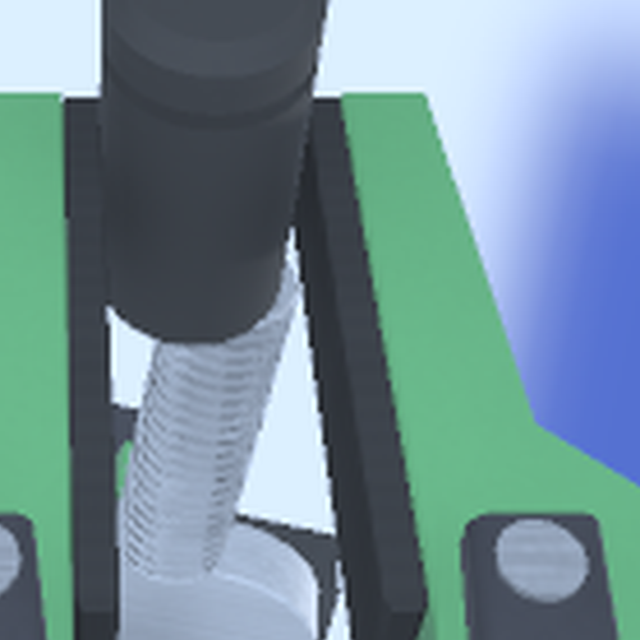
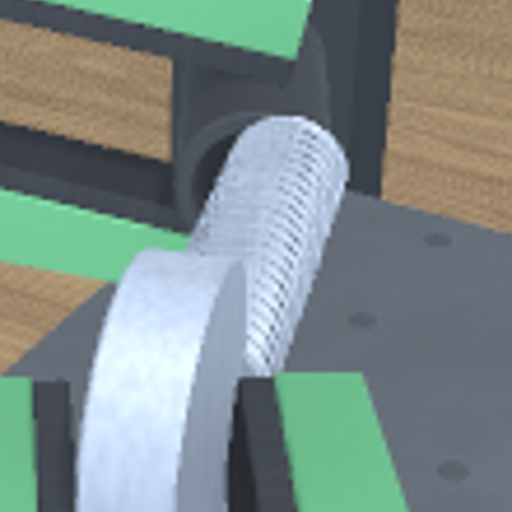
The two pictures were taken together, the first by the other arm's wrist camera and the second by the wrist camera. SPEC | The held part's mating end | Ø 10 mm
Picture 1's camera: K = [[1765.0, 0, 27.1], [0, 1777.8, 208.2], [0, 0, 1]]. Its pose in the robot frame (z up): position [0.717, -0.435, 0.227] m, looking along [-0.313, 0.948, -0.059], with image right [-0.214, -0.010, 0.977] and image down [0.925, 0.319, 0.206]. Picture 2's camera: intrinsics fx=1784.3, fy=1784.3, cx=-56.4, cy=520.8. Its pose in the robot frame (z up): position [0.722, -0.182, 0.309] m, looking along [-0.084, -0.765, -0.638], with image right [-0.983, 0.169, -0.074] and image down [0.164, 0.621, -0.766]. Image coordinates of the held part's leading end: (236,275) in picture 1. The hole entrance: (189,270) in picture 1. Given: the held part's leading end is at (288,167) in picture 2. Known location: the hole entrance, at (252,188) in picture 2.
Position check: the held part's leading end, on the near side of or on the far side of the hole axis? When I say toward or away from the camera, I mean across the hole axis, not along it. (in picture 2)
near side

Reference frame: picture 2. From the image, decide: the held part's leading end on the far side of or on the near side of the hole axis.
near side

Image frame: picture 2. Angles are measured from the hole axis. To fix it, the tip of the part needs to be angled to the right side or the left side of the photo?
It needs to be angled to the left side.

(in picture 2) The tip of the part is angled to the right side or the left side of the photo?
It is angled to the right side.

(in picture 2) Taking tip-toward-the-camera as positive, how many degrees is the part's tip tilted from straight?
4 degrees
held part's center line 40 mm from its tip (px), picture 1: (156,588)
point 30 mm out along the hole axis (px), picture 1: (170,472)
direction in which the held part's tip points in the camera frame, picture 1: [0.10, -0.73, -0.68]
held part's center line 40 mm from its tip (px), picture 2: (173,451)
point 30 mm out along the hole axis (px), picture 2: (249,360)
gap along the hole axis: 3.5 mm
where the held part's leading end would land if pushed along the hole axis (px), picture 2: (287,150)
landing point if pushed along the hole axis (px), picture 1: (239,247)

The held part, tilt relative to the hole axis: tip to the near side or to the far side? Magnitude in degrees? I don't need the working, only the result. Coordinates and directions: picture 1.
far side, 11°
